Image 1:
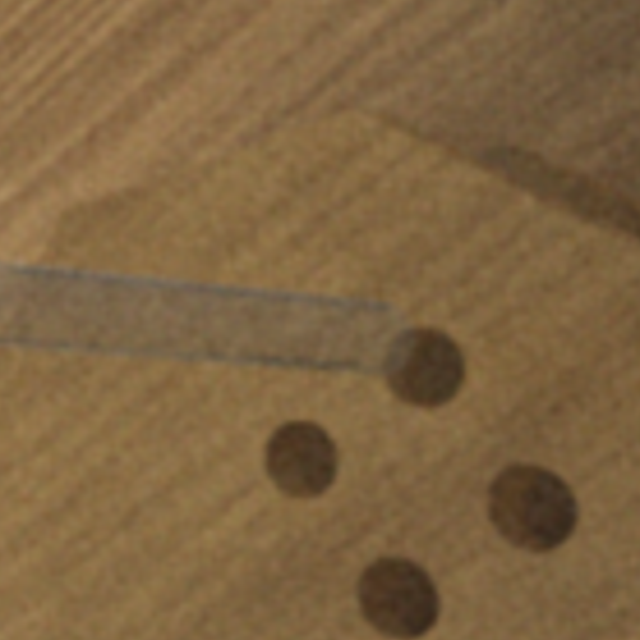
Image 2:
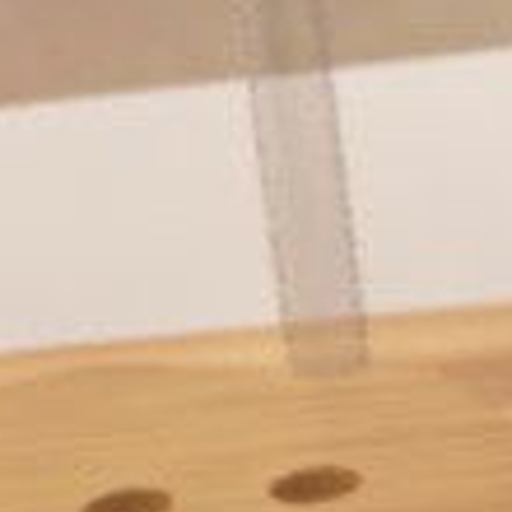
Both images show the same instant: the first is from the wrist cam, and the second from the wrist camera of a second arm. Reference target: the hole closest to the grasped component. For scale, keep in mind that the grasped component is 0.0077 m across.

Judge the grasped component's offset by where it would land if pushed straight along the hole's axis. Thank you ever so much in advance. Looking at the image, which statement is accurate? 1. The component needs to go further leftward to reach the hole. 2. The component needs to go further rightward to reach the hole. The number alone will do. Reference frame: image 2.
1
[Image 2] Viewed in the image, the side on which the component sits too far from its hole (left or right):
Right
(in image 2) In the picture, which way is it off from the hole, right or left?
right
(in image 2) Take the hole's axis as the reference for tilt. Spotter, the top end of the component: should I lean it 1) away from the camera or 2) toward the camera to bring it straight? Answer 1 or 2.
1
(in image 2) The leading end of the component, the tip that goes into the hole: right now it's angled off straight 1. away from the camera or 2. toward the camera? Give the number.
1
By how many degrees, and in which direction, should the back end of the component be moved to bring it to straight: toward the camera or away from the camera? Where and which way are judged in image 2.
2.8°, away from the camera
